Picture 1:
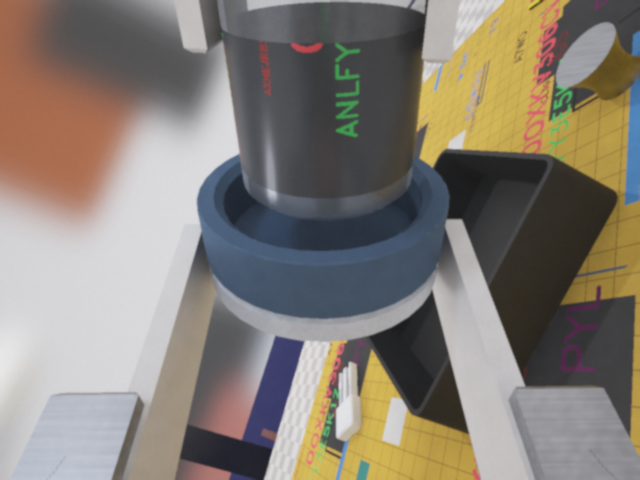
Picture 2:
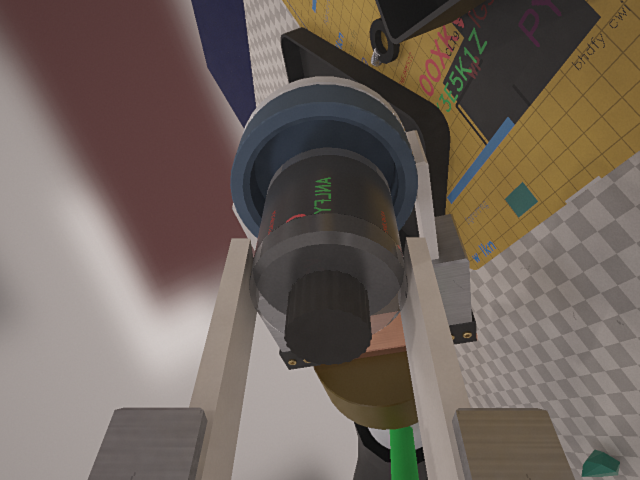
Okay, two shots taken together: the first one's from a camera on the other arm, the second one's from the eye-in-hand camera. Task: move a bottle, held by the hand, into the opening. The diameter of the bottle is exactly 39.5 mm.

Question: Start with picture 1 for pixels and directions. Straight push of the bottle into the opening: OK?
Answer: Yes. It's lined up and straight, so guide it straight in.
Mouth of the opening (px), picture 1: [322, 185]
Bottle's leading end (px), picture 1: [327, 178]
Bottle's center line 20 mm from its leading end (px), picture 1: [325, 95]
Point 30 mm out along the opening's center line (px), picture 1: [320, 57]
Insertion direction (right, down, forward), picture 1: [0.02, 0.81, 0.59]
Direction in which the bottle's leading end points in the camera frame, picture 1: [0.03, 0.80, 0.60]
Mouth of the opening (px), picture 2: [324, 193]
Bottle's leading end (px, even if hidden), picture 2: [328, 200]
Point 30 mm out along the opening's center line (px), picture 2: [323, 252]
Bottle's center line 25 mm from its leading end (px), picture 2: [328, 250]
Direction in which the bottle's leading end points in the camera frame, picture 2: [0.02, -0.63, 0.78]
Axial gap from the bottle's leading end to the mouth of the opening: 2.5 mm
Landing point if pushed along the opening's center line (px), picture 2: [328, 196]
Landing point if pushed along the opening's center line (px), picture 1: [327, 188]
